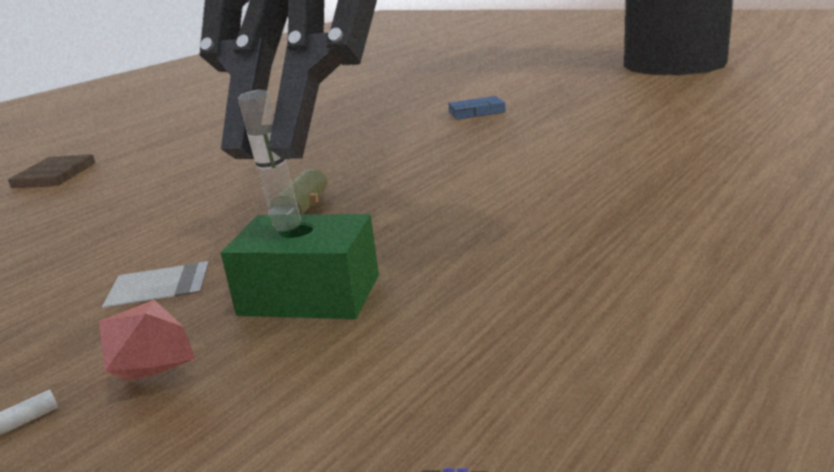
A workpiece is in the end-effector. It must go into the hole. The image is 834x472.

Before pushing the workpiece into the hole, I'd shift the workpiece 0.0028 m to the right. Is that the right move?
Not yet. Swing the workpiece's back end 3° to the right and 3° away from the viewer, pivoting on its tip. Then make that move, and guide it straight in.
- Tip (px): (287, 224)
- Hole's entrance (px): (296, 229)
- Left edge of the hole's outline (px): (280, 232)
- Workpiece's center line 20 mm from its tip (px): (274, 175)
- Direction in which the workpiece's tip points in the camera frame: [0.14, 0.87, 0.48]
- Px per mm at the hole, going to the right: 2.7
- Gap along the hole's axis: 0.0026 m
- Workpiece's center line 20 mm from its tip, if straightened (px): (277, 173)
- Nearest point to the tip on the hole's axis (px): (295, 223)
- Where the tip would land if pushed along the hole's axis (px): (288, 231)
